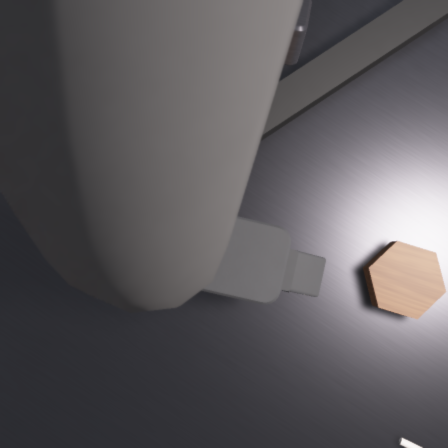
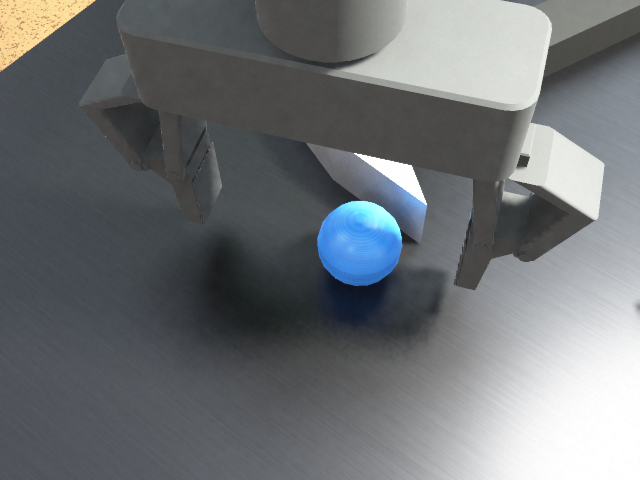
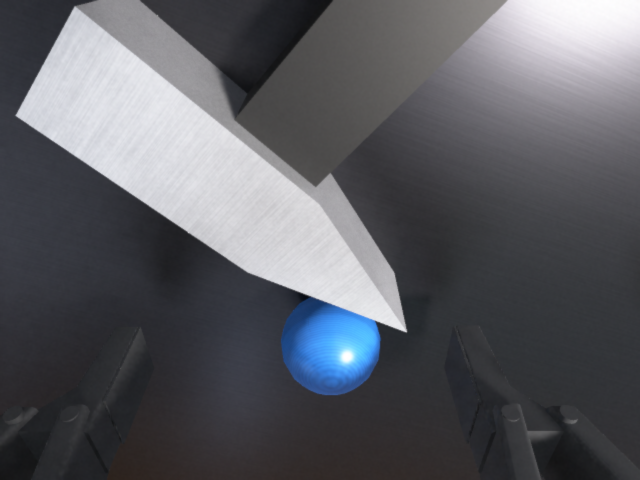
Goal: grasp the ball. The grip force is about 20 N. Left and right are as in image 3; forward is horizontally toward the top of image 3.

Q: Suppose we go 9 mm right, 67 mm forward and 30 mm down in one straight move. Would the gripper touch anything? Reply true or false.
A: true
